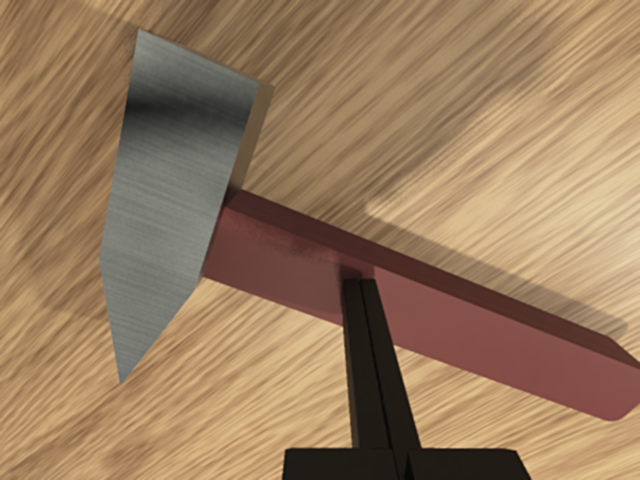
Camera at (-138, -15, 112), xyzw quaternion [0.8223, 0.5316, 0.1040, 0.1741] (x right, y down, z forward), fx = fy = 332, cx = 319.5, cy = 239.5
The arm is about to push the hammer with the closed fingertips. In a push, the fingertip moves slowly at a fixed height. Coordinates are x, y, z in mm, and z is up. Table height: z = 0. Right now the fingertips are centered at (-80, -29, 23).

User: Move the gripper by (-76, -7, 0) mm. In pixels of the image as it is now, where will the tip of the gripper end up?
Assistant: (214, 66)

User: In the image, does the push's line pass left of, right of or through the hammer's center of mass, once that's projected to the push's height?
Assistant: Right of it

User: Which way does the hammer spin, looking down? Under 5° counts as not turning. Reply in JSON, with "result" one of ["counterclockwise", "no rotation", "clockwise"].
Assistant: {"result": "counterclockwise"}
